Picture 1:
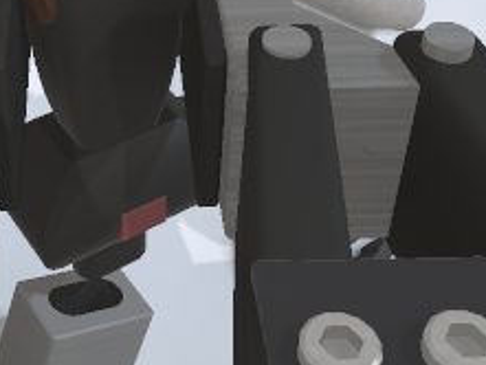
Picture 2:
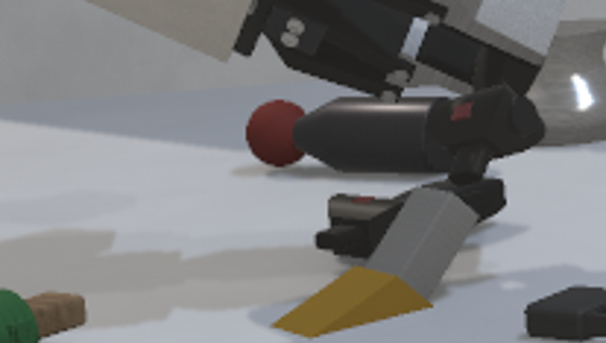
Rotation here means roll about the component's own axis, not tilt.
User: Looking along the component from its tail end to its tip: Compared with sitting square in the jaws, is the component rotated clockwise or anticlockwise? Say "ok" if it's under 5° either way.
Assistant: Anticlockwise
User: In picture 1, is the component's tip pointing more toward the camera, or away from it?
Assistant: Away
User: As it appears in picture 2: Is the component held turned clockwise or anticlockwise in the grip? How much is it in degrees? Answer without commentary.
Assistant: Clockwise, 30°
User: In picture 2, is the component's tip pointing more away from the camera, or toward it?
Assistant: Toward
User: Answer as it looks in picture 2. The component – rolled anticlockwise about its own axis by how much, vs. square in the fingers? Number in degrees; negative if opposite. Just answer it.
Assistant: -30
